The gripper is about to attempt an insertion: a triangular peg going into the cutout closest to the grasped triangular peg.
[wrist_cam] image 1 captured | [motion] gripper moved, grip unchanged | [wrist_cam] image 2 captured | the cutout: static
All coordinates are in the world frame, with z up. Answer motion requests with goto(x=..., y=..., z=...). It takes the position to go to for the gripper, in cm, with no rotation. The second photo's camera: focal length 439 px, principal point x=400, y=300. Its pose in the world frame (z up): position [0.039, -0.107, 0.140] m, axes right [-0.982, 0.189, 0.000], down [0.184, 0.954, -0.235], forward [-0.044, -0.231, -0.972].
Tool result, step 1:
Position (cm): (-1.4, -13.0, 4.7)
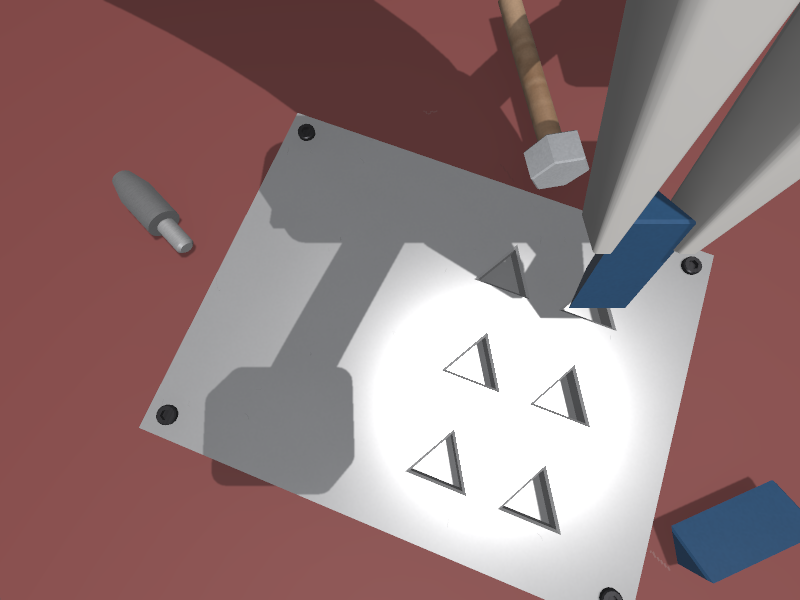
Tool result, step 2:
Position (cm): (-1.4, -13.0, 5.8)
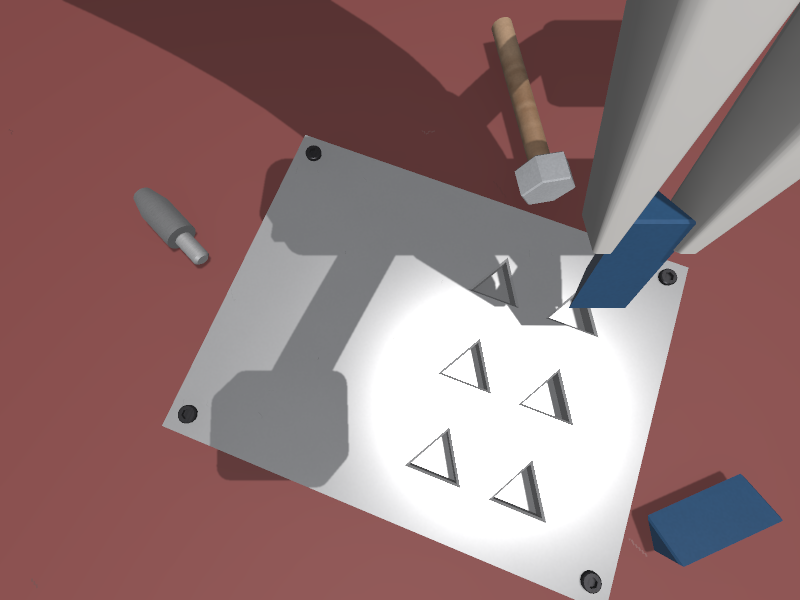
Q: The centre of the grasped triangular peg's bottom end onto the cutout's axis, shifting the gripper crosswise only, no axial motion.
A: goto(x=-1.9, y=-12.9, z=5.8)
